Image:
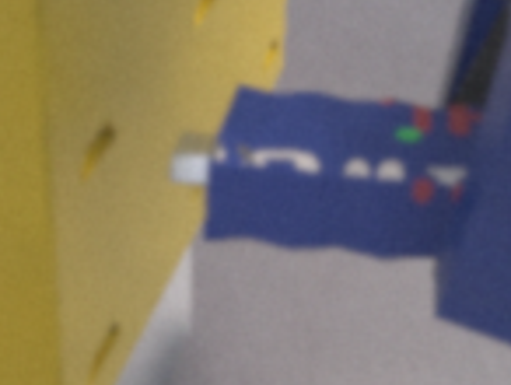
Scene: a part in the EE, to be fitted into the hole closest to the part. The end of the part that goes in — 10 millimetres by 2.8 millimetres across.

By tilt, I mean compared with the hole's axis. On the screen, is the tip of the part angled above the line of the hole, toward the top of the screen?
No
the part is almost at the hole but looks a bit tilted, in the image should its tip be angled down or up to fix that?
its tip should be angled up.
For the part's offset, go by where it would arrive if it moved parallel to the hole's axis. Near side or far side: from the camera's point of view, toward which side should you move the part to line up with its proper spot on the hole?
Near side
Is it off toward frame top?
Yes
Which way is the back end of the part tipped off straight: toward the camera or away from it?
The back end is tipped away from the camera.
